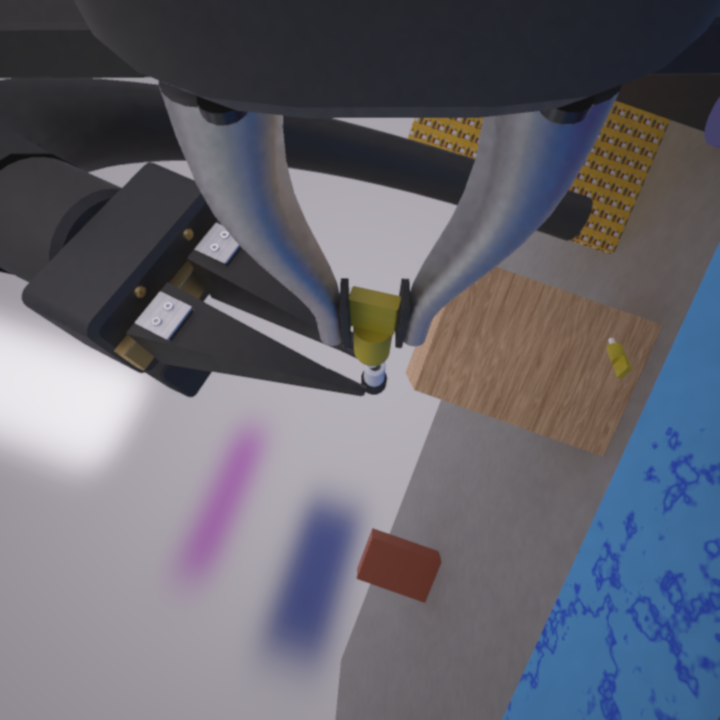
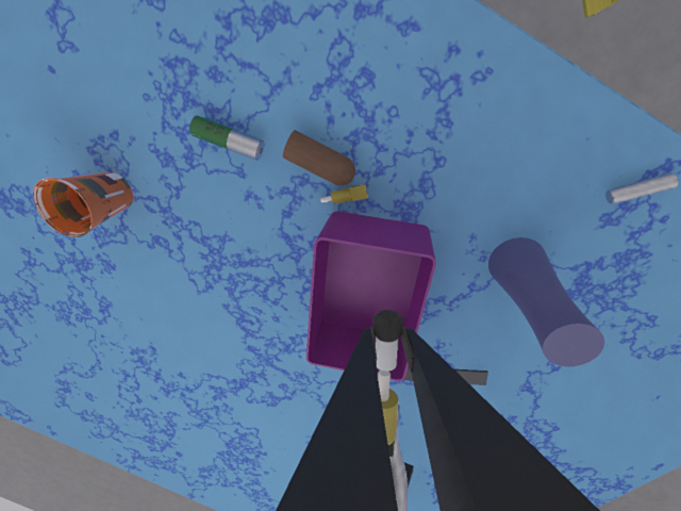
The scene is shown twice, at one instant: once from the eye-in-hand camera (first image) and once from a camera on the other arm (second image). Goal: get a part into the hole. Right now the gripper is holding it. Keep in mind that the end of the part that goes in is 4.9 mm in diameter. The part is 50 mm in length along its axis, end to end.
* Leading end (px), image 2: (384, 372)
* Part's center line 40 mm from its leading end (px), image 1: (373, 314)
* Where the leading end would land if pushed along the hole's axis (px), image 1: (371, 365)
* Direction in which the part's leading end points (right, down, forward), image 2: [0.01, -0.95, -0.32]
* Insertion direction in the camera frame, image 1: [0.01, 0.39, 0.92]
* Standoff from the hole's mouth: 2.9 mm
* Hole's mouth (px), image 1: (375, 365)
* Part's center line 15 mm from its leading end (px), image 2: (382, 401)
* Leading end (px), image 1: (371, 362)
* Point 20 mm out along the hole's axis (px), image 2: (383, 402)
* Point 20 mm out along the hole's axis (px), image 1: (376, 345)
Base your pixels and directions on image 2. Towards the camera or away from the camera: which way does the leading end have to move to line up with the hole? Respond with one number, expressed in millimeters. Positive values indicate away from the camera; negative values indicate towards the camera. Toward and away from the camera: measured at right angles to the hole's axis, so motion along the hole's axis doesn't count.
1.5
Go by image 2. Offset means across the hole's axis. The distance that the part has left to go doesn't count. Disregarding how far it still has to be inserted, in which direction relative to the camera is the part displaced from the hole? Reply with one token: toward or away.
toward
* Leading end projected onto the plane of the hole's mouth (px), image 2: (384, 366)
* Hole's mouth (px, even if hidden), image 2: (385, 364)
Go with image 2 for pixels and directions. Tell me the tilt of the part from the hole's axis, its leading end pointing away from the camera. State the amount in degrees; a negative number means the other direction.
0
